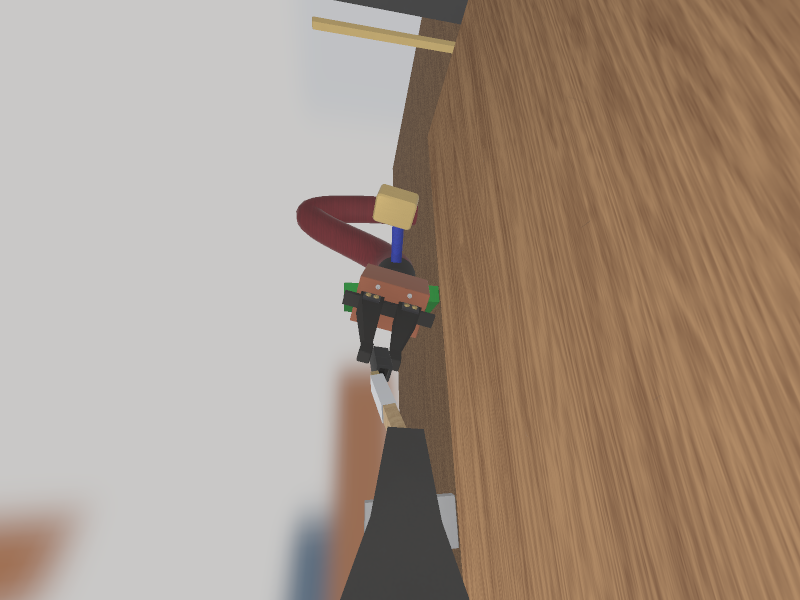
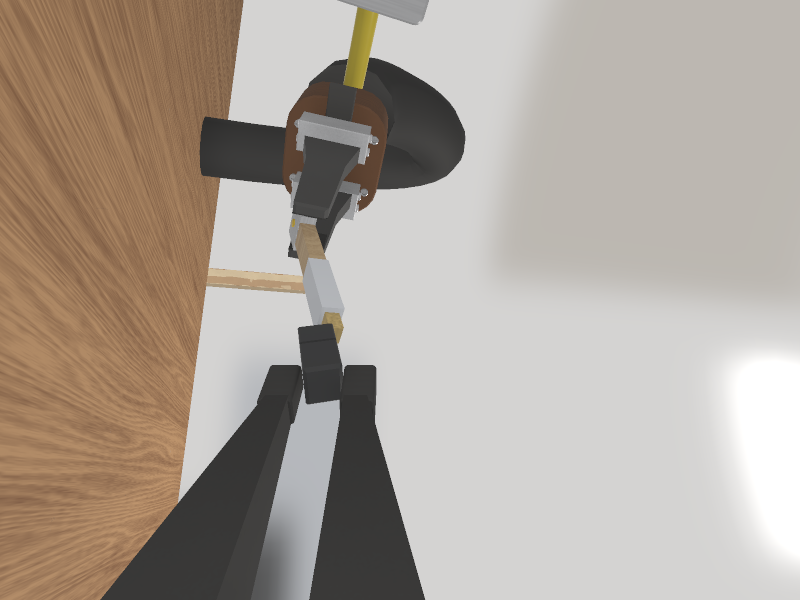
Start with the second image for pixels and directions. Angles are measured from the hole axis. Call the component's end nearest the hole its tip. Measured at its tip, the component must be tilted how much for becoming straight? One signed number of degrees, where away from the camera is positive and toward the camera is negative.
-9.5°

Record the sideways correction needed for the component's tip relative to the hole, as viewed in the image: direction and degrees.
Left, 2.4°

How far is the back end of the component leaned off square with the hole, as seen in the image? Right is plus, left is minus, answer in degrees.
-2.4°

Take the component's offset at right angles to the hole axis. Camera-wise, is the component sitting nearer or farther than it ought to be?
farther

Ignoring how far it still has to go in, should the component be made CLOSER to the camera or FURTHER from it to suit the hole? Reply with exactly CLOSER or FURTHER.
CLOSER

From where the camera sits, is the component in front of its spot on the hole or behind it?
behind

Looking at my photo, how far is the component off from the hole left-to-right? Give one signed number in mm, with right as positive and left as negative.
+6 mm

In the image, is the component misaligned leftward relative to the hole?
No
